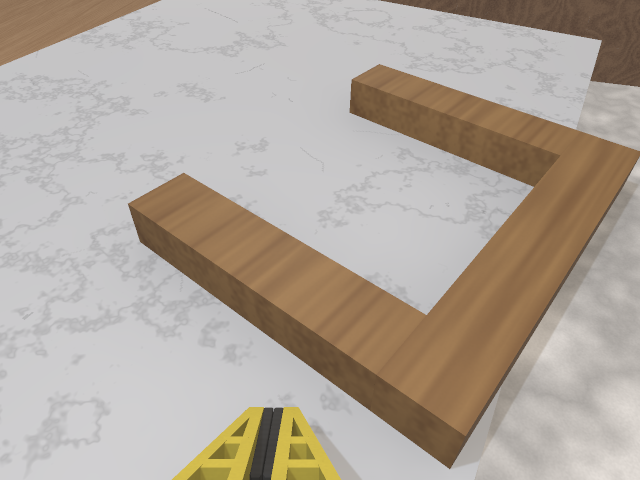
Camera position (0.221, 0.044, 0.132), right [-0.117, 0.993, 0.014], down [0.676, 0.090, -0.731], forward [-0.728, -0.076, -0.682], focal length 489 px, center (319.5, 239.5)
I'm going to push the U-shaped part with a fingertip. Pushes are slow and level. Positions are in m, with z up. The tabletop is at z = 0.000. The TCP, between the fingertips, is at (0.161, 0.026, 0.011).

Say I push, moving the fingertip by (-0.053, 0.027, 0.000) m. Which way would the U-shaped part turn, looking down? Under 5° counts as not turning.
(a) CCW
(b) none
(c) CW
b

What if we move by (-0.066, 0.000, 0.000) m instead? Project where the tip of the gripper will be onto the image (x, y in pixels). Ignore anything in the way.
(308, 246)

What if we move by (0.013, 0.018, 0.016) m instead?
(342, 451)

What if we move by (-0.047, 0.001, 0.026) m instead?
(301, 224)

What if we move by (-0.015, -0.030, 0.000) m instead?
(180, 356)

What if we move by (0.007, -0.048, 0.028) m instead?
(47, 360)
